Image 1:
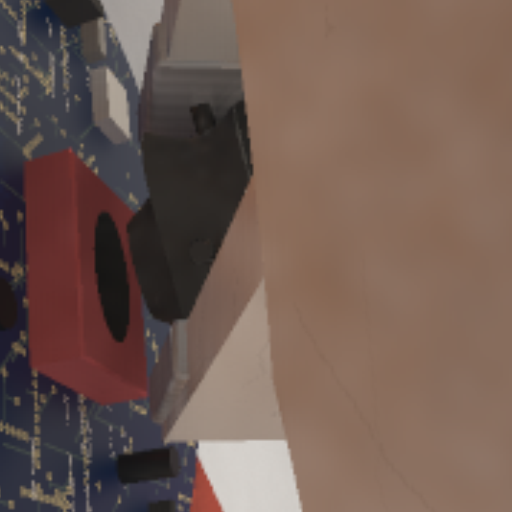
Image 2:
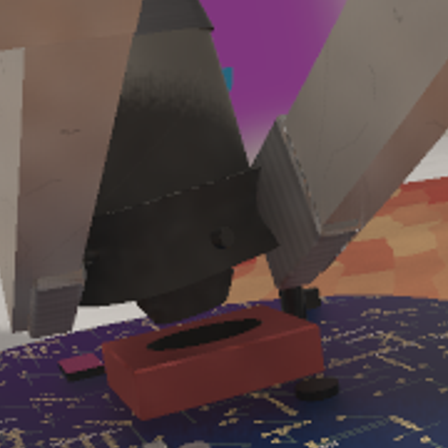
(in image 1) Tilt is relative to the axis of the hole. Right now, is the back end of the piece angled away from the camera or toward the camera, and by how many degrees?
Away from the camera, 4 degrees

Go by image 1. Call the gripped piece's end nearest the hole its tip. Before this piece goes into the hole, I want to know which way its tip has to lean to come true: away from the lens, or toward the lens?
Away from the lens

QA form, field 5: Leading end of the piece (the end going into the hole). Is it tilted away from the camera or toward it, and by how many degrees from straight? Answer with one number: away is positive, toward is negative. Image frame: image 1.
-4°

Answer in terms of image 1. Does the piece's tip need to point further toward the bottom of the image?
No

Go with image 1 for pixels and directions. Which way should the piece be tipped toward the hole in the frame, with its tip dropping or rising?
rising

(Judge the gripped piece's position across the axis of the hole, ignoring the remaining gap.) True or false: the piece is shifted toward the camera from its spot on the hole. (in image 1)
False

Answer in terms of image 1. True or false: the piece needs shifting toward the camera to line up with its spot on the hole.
True

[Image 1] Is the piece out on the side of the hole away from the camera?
Yes
